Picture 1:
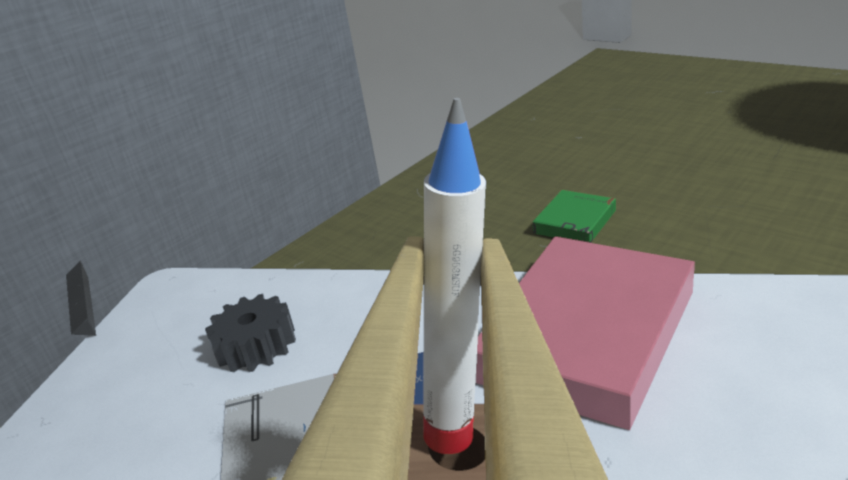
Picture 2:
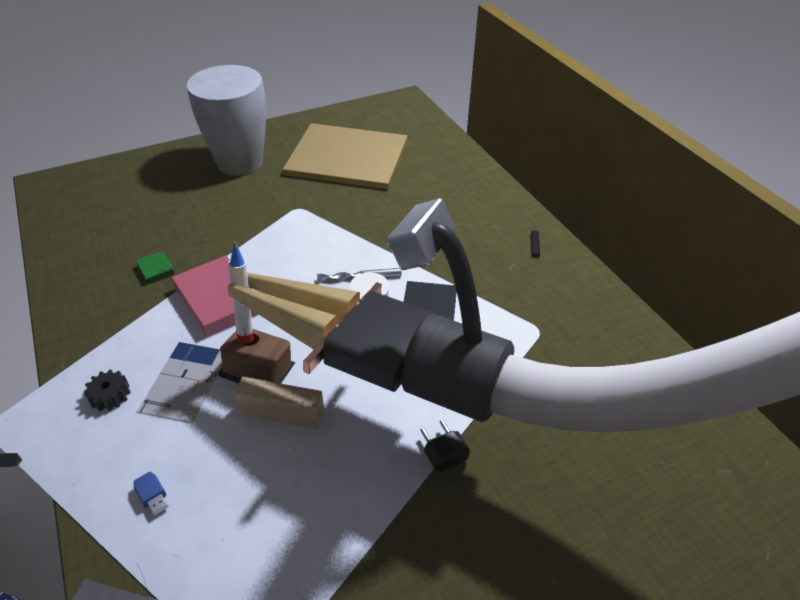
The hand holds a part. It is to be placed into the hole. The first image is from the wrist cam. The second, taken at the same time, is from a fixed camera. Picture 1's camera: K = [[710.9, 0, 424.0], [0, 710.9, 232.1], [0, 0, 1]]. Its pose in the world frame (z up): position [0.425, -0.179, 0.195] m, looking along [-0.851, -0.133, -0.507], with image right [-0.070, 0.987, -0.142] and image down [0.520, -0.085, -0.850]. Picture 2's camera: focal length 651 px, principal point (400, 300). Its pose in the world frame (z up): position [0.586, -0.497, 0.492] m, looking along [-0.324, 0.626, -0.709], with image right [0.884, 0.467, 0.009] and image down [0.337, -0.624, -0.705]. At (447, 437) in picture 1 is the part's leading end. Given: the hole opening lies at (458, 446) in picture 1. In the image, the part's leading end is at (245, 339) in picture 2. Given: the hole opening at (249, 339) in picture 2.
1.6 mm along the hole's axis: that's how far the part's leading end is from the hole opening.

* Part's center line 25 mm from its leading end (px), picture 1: (449, 374)
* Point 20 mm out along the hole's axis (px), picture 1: (460, 397)
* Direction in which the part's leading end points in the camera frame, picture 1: [0.00, 0.86, 0.51]
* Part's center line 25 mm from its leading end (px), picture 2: (243, 318)
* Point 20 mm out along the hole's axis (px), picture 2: (247, 323)
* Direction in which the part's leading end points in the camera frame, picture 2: [-0.06, 0.79, 0.61]
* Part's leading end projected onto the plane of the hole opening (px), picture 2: (245, 340)
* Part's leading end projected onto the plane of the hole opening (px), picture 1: (447, 441)
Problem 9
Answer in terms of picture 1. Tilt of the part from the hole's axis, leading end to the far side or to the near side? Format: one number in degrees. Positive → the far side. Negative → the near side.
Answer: 0
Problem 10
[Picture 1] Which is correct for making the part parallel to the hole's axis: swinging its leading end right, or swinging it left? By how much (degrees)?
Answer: 0 degrees
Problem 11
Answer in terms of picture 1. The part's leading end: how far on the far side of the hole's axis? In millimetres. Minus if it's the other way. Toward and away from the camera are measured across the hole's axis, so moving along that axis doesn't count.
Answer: 2
